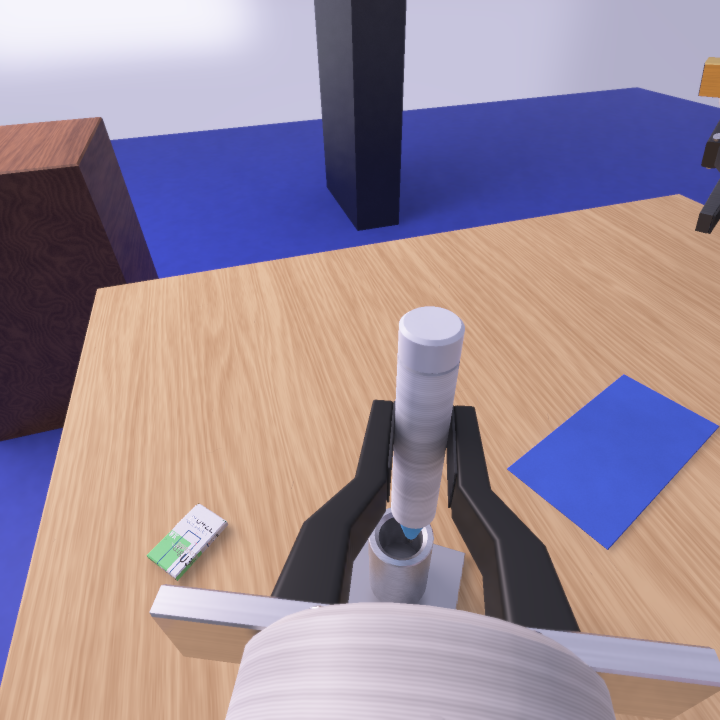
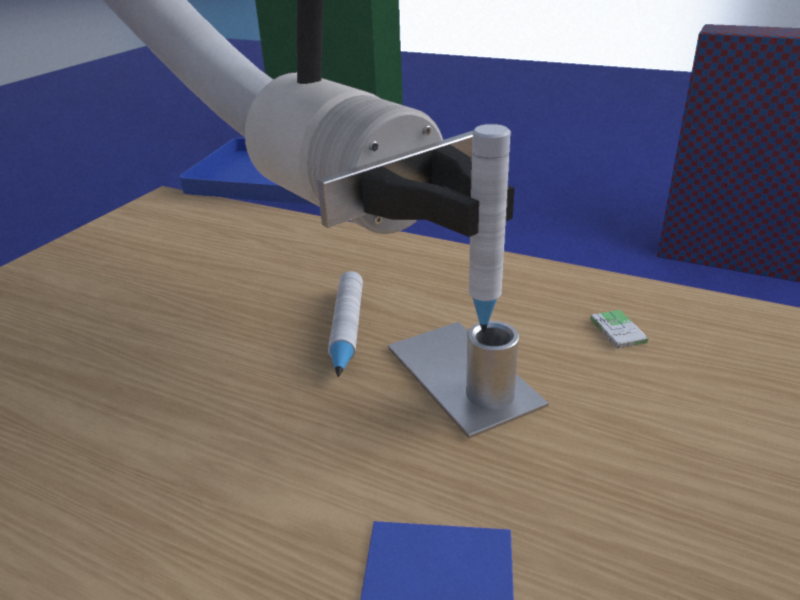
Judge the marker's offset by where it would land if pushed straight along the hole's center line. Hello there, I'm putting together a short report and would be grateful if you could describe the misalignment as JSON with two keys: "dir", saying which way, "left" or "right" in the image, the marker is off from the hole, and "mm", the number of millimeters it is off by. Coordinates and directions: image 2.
{"dir": "left", "mm": 5}
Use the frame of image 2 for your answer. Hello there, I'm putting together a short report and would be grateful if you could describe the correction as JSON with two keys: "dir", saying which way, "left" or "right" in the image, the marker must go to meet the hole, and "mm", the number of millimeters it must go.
{"dir": "right", "mm": 5}
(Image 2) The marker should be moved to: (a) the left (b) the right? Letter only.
b
